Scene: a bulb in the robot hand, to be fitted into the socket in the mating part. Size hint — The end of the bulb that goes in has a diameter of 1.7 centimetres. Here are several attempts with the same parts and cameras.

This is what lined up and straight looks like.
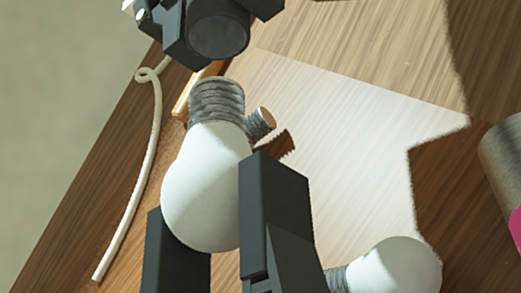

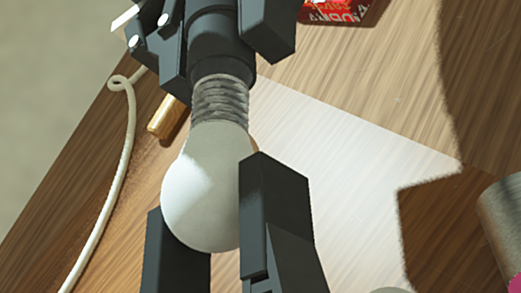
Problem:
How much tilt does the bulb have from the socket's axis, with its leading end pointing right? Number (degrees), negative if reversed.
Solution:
2
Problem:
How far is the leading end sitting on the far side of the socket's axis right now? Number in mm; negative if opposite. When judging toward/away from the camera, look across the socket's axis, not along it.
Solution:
0.0
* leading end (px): x=221, y=91
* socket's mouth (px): x=221, y=78
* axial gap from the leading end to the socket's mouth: 5.0 mm

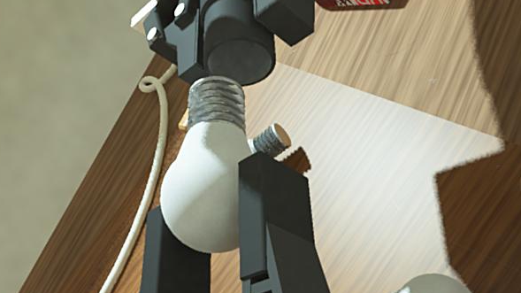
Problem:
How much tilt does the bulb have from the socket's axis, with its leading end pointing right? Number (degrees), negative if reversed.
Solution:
0
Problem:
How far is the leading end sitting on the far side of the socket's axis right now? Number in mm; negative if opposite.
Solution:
6.9
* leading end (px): x=216, y=93
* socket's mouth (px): x=239, y=63
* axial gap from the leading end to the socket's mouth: 5.6 mm

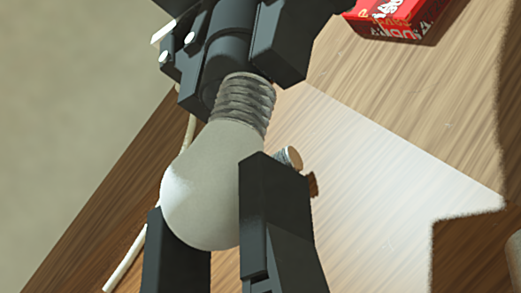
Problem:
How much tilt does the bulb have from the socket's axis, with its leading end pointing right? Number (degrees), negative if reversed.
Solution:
7
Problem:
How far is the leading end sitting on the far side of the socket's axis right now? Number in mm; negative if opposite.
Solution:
-8.0
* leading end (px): x=249, y=89
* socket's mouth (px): x=232, y=100
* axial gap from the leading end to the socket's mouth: 1.3 mm
